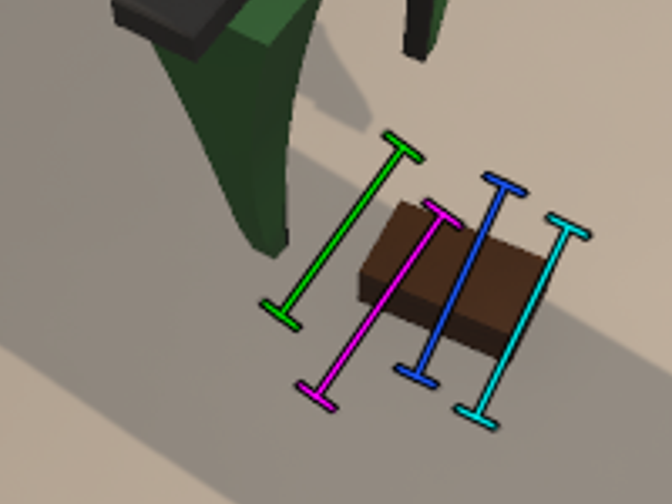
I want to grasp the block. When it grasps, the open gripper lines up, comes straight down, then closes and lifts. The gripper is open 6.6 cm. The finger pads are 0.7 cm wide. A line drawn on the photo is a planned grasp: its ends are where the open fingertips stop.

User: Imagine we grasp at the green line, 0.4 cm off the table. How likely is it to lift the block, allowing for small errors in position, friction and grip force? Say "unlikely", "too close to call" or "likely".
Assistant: unlikely
